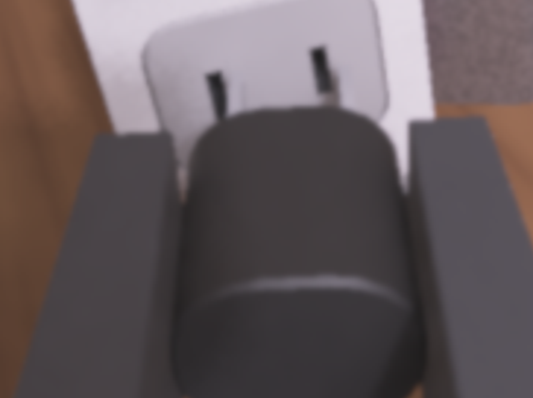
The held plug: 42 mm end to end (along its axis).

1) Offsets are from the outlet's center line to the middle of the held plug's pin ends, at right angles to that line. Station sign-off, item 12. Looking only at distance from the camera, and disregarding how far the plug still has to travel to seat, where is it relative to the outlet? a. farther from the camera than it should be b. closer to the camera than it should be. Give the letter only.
a
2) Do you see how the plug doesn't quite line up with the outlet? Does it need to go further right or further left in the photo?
It needs to go further left.
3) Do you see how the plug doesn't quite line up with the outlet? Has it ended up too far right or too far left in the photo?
It's ended up too far right.
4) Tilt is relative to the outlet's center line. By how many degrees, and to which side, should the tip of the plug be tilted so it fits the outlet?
10° to the left
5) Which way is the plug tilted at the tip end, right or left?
Right
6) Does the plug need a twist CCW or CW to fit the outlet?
It needs a 7° twist CCW.
